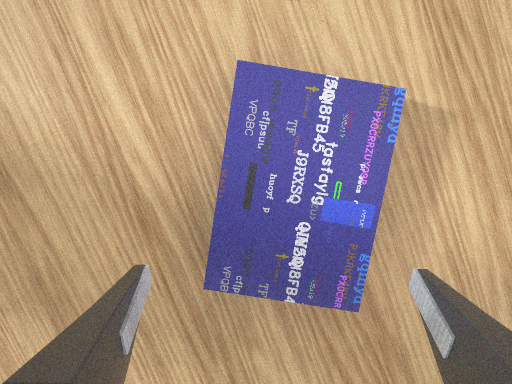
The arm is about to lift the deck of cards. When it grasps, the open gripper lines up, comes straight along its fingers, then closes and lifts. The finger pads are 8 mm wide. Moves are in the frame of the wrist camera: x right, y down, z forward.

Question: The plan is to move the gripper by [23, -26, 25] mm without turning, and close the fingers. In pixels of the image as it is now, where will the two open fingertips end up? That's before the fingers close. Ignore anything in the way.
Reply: [229, 190] and [444, 194]

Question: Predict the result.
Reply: A finger hits the deck of cards on the way in.
